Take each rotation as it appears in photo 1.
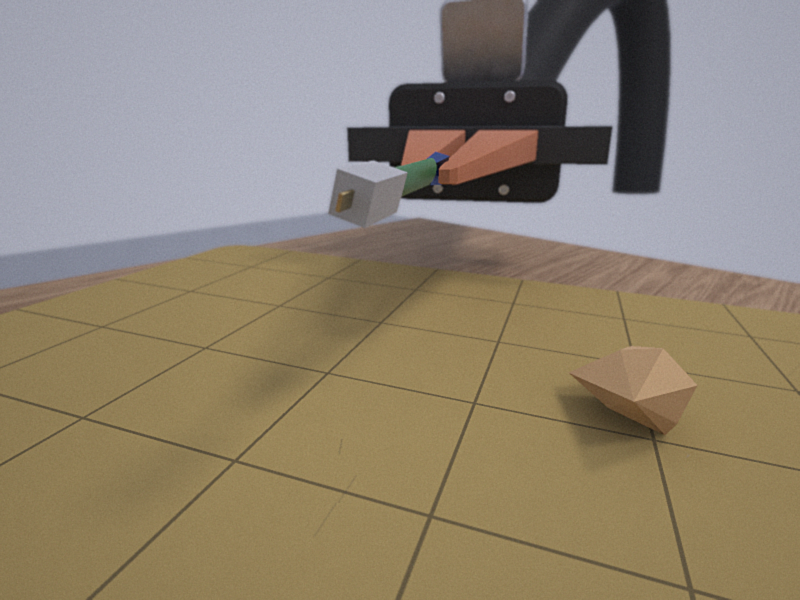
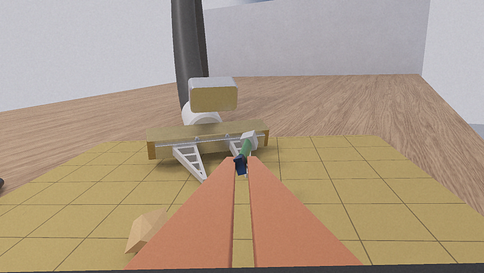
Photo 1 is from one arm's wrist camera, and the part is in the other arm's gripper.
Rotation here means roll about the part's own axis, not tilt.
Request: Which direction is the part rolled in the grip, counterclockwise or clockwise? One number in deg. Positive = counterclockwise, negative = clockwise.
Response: -16.0
